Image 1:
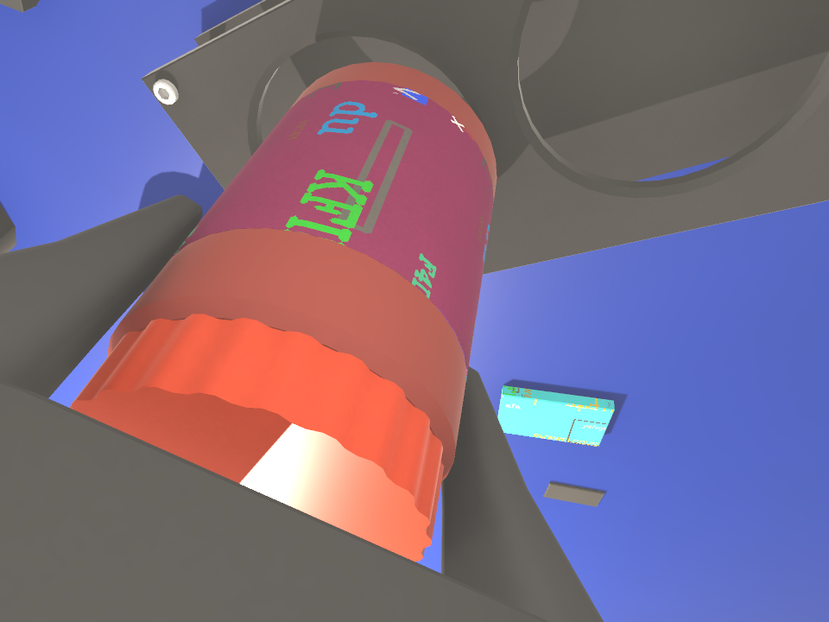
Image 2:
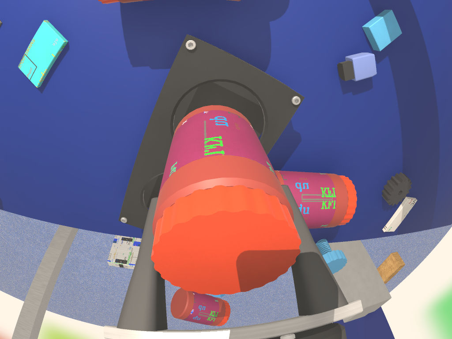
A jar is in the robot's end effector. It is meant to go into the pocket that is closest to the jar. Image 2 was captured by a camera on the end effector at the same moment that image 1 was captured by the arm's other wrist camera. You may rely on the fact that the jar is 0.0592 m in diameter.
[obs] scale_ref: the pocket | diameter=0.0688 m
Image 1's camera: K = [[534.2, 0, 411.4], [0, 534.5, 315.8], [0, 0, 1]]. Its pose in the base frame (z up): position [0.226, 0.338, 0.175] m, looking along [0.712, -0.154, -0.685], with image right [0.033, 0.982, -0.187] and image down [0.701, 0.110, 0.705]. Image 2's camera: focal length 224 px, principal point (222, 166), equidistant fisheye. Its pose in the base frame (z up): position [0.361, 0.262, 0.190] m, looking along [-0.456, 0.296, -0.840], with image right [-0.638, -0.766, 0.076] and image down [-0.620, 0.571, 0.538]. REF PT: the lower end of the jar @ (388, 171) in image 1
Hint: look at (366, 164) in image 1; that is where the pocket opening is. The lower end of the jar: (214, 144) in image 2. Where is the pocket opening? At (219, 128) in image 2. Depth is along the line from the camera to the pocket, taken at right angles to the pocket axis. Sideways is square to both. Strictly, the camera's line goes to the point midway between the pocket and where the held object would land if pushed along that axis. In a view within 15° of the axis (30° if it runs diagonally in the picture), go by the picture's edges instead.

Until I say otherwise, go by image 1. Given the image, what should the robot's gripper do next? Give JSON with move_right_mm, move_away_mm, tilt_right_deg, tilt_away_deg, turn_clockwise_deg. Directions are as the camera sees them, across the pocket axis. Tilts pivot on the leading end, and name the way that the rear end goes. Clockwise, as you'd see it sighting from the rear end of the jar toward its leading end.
{"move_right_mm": -6.4, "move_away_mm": 7.0, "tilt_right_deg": 0, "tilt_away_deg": 0, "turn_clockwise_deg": 0}
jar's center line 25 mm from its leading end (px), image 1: (366, 224)
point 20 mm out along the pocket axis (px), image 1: (348, 202)
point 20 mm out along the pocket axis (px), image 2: (221, 140)
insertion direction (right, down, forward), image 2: [-0.08, -0.54, 0.84]
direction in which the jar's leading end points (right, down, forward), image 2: [-0.08, -0.54, 0.84]
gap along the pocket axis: 9.0 mm
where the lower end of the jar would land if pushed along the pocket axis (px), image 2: (213, 138)
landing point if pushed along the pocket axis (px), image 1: (395, 154)
